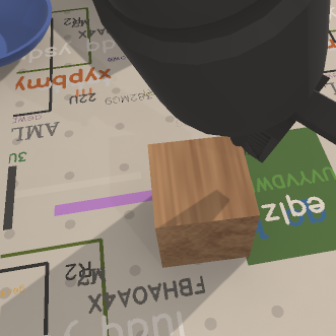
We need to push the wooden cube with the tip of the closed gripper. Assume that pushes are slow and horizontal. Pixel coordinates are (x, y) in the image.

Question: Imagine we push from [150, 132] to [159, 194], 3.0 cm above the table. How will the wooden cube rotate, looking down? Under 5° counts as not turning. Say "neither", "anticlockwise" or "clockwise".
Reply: anticlockwise
